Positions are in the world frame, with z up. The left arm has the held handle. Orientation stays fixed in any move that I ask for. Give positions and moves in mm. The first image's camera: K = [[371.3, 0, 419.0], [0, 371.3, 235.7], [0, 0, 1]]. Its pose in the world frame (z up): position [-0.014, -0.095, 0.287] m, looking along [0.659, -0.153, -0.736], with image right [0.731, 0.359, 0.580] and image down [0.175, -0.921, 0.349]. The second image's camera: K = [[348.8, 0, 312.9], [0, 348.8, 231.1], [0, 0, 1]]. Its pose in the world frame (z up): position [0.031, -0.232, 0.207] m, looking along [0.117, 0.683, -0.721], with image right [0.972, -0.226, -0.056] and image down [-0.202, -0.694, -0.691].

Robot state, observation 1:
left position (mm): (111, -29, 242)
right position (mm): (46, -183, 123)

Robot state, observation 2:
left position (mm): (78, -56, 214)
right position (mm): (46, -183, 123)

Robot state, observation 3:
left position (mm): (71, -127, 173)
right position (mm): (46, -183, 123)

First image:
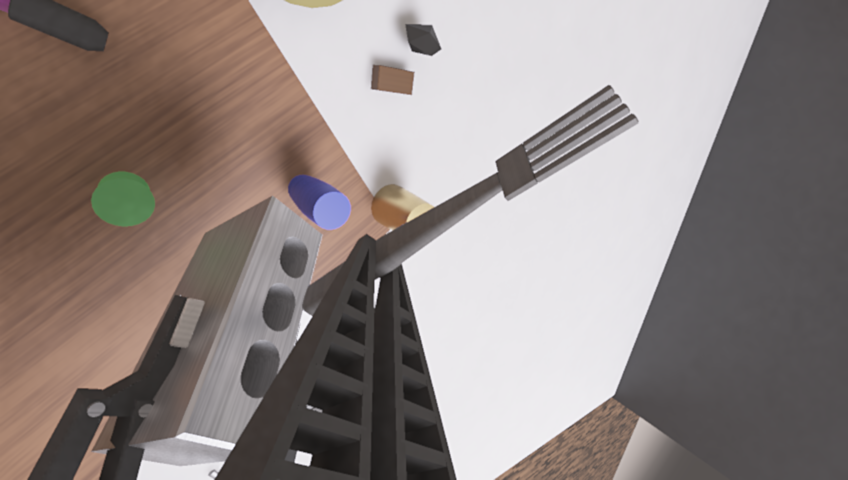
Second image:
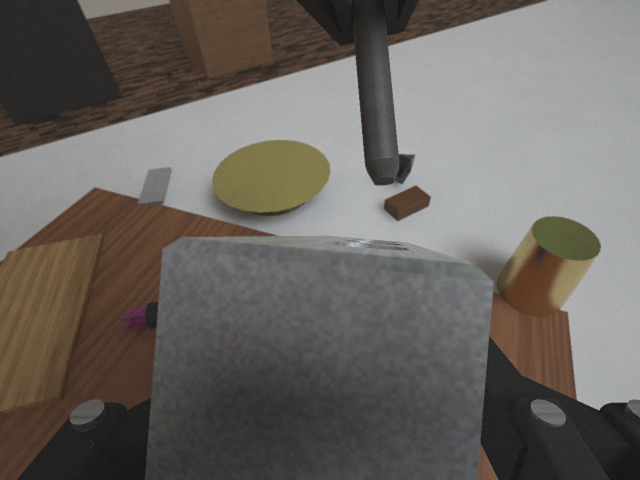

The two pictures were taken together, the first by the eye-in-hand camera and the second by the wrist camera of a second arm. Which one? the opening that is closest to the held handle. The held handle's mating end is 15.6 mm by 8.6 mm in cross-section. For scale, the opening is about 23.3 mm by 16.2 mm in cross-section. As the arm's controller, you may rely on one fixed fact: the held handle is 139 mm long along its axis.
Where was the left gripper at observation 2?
(78, -56, 214)
